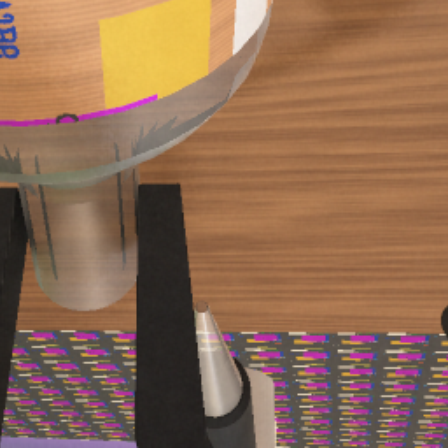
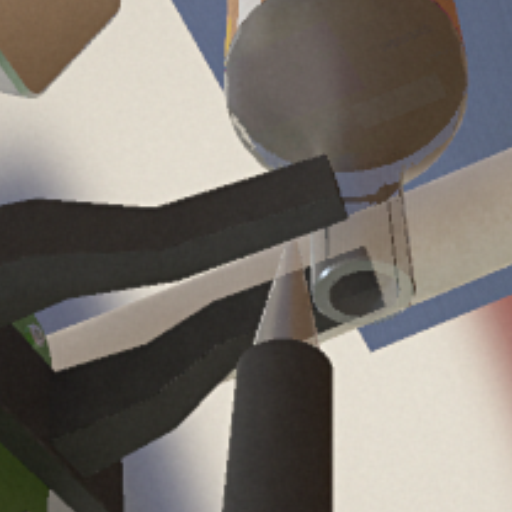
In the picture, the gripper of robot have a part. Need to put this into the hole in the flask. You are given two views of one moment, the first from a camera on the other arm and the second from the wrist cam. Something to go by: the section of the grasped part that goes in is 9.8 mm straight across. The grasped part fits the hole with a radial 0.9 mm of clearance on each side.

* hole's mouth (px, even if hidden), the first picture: [89, 259]
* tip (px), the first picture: [201, 306]
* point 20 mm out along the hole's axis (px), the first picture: [97, 327]
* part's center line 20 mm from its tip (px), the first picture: [211, 373]
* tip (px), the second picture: [292, 245]
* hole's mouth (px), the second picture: [363, 294]
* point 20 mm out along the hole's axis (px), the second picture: [372, 396]
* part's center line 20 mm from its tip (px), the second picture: [286, 344]
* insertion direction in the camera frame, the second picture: [-0.07, -0.75, 0.65]
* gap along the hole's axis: 3 mm
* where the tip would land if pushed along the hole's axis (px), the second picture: [291, 233]
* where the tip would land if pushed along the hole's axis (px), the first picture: [202, 297]
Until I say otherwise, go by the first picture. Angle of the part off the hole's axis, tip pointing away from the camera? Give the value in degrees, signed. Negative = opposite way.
+1
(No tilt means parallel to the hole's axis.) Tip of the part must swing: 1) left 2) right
2
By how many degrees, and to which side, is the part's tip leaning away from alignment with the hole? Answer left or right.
6 degrees, left
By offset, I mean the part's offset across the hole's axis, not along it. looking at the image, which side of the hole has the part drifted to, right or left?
right
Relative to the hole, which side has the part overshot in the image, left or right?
Right
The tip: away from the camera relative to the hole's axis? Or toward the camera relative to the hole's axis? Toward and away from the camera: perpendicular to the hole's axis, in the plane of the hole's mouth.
toward
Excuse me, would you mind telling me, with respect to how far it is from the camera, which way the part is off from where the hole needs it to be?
Too near the camera
